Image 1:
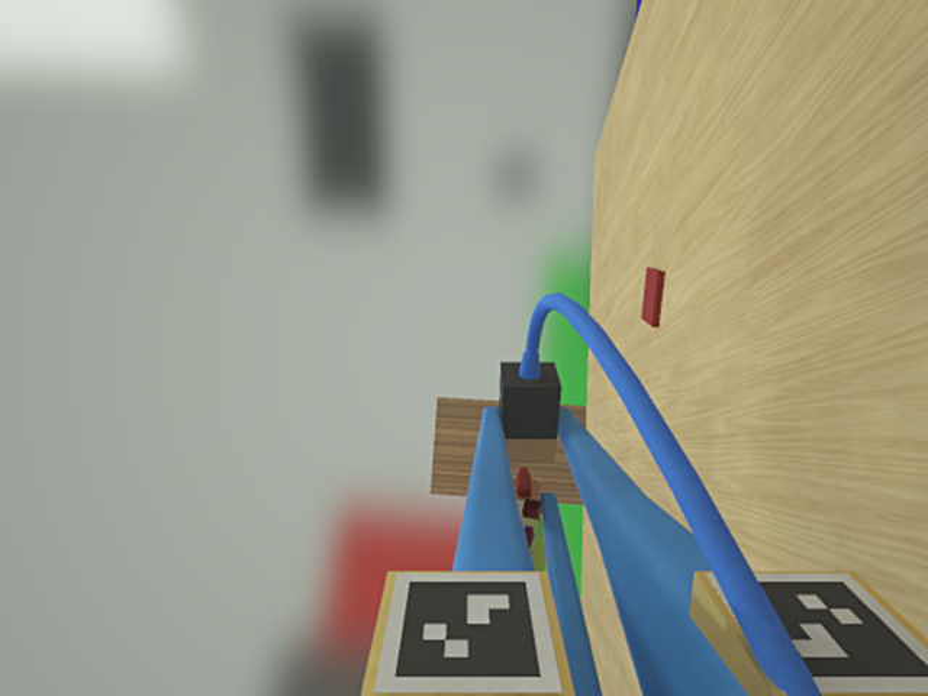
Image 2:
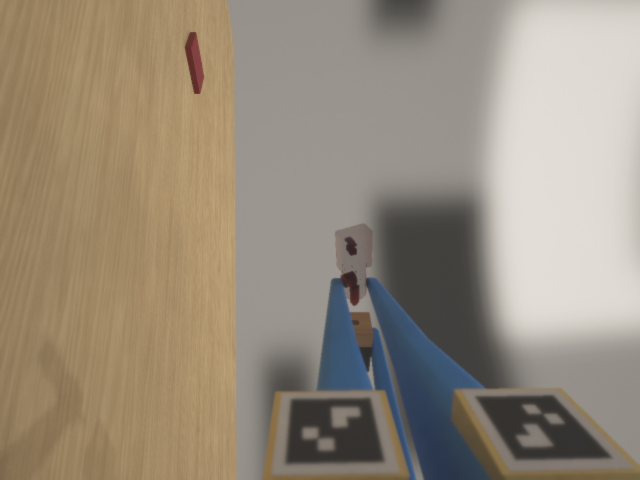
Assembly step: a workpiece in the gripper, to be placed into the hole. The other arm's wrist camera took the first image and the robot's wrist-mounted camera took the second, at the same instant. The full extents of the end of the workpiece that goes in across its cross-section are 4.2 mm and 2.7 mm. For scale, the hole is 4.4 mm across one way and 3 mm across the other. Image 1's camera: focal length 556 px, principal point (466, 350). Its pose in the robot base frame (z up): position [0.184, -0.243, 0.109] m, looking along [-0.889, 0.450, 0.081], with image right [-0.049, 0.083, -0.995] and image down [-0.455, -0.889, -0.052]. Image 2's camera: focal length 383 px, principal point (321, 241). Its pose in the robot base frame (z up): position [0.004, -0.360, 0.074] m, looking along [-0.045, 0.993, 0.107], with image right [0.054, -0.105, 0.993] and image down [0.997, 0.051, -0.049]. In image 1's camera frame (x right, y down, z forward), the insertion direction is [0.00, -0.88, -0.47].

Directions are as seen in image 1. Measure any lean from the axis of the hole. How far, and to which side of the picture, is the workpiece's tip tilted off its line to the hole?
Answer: 4° to the left
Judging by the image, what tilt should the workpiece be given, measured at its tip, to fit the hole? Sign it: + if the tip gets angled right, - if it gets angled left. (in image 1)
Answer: 4°
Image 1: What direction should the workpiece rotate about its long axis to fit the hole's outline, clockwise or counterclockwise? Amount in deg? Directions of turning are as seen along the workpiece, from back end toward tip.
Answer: Hard to tell from this view: probably between 44° clockwise and 12° clockwise. A closer look or another angle would help.
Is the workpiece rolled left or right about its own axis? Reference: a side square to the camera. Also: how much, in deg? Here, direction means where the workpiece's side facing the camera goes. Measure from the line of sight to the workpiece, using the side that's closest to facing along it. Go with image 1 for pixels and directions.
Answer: Hard to tell from this view: probably between 46° left and 9° left. A closer look or another angle would help.
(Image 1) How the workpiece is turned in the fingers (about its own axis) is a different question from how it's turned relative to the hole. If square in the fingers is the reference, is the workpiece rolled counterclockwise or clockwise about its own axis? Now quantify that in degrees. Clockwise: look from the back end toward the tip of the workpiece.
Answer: Hard to tell from this view: probably between 18° counterclockwise and 51° counterclockwise. I'd look again from closer, or from another side.
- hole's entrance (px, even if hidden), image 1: (525, 447)
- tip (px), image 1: (523, 468)
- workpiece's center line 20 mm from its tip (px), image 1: (525, 521)
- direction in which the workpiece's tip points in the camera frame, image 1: [-0.07, -0.90, -0.43]
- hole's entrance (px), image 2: (354, 322)
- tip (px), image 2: (354, 304)
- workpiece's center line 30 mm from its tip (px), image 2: (354, 246)
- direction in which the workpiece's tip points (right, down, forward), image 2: [0.06, 0.82, 0.57]
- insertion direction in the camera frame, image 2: [-0.01, 0.84, 0.54]
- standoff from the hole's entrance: 9 mm
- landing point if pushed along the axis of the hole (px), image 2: (353, 319)
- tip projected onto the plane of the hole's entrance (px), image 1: (524, 444)
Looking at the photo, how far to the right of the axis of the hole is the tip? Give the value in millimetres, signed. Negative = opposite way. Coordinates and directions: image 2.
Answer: 0
